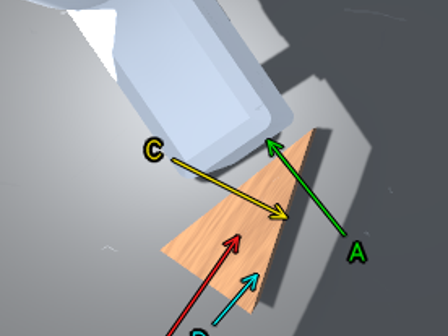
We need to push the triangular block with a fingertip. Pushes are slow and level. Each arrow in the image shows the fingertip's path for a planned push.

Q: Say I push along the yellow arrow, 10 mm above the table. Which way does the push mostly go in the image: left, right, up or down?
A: right

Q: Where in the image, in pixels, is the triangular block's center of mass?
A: [245, 227]

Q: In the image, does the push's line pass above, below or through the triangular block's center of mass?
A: Above it

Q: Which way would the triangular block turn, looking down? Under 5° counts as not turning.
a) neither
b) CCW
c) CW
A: c
